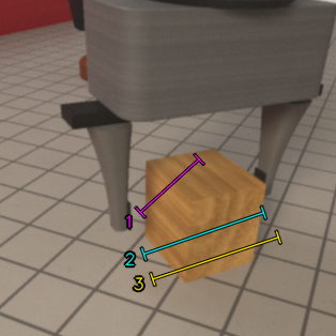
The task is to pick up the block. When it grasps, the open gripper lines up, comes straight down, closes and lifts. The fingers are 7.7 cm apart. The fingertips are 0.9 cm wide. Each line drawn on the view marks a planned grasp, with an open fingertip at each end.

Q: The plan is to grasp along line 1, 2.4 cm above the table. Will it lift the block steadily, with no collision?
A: No
